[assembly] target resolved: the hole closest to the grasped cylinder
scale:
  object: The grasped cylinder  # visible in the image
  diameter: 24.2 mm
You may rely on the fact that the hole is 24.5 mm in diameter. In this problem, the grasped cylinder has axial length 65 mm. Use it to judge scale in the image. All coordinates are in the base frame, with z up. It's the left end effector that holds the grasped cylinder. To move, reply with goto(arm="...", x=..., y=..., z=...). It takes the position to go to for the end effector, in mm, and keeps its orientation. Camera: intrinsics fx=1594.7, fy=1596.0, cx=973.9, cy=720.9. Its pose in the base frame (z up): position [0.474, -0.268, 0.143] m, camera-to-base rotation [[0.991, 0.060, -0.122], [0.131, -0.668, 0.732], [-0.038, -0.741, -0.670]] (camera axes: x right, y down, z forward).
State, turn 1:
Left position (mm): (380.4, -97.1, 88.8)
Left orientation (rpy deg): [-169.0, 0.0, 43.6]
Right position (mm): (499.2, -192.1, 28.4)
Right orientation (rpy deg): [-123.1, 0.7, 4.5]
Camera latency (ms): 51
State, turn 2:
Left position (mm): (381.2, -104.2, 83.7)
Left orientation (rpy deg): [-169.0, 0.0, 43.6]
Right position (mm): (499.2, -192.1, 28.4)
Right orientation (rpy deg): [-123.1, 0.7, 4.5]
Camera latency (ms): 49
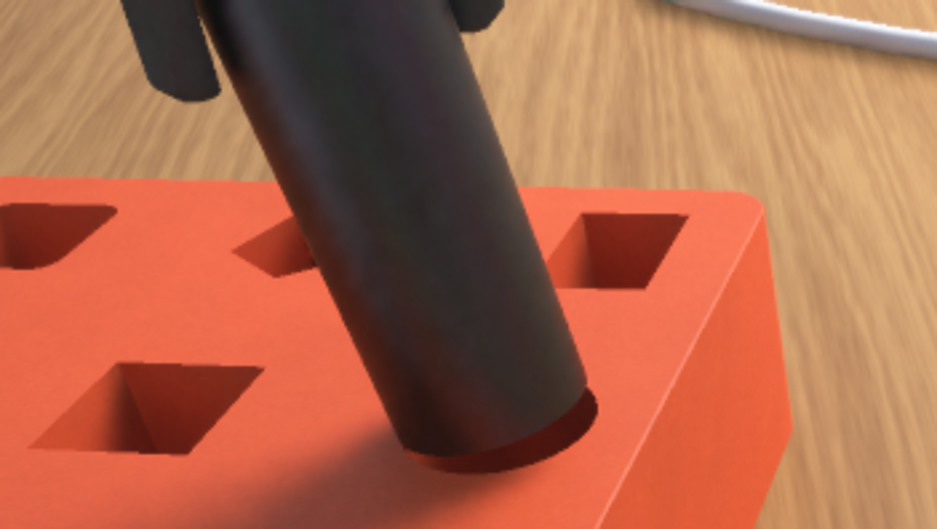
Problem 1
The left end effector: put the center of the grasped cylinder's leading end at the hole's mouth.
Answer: goto(arm="left", x=381.2, y=-103.4, z=80.8)
